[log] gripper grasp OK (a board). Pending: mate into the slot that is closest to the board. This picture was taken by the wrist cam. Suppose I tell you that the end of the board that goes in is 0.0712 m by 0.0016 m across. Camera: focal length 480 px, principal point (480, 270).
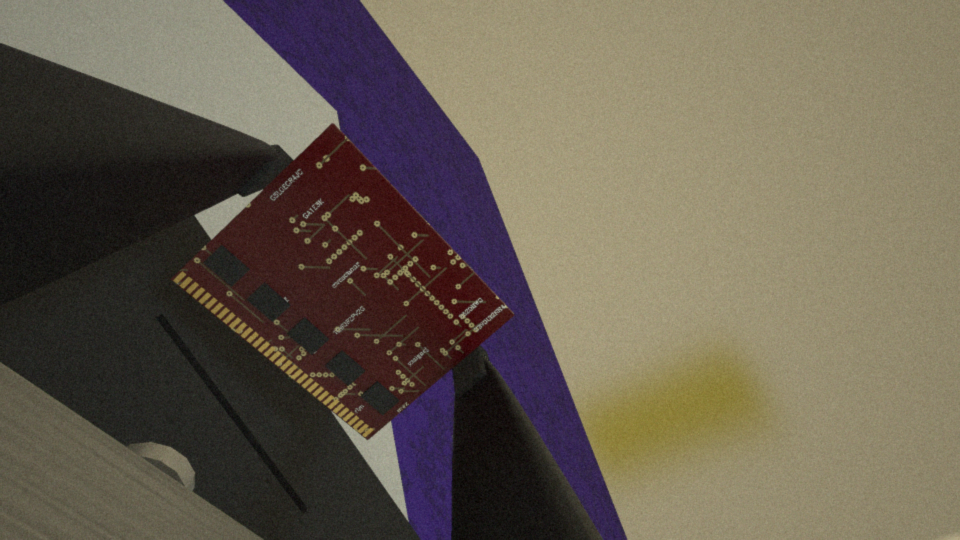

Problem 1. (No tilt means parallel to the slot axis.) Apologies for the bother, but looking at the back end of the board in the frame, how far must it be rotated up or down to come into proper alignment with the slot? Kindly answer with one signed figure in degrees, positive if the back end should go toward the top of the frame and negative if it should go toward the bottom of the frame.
-14°
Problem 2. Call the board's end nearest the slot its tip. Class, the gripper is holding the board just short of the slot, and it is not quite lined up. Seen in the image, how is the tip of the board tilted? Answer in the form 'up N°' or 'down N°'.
down 14°
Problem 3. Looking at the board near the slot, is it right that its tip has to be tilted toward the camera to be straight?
No
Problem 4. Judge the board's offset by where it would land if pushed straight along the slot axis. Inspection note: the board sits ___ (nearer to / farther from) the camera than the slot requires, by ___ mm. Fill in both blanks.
Farther from, 1.3 mm
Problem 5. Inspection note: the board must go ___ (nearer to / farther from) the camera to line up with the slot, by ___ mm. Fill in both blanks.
Nearer to, 1.3 mm
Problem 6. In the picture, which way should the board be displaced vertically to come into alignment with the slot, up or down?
Down
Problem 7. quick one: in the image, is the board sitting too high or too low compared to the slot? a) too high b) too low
a
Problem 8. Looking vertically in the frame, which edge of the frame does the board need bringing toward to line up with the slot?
The bottom edge
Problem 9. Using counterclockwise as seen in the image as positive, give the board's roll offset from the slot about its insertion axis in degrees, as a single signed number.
8
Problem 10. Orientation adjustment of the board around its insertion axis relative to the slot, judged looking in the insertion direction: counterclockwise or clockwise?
clockwise
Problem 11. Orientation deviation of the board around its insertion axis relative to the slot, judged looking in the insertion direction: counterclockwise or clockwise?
counterclockwise
